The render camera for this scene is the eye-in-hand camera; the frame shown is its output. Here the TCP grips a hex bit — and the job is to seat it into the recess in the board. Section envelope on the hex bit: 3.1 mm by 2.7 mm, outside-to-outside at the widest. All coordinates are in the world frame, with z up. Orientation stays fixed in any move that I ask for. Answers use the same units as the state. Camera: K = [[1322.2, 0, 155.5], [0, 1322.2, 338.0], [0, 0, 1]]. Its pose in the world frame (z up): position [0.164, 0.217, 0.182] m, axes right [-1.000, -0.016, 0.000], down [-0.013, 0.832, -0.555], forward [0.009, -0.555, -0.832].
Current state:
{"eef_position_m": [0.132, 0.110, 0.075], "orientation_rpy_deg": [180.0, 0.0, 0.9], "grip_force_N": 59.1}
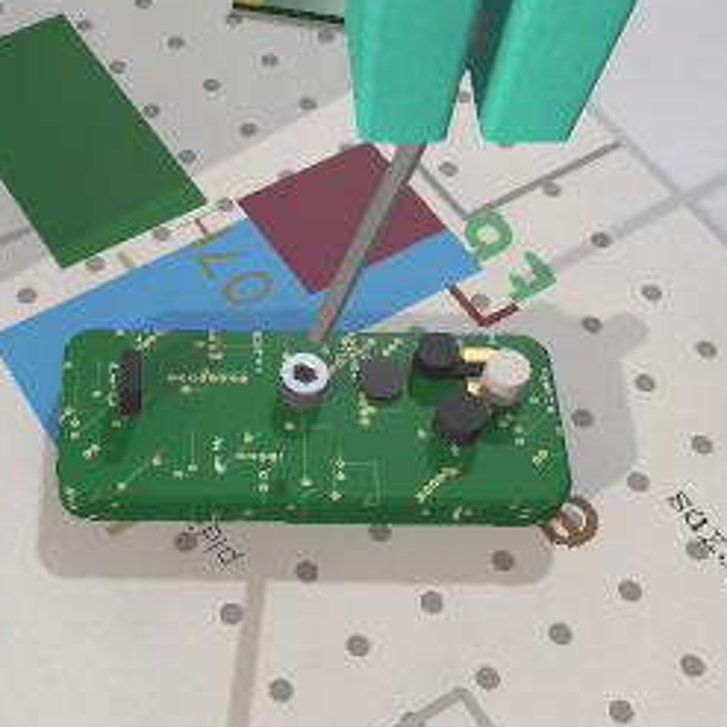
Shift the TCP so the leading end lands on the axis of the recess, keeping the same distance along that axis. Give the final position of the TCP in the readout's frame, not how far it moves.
[0.133, 0.110, 0.075]

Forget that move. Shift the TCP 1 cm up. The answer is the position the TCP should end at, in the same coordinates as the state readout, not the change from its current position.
[0.132, 0.110, 0.085]
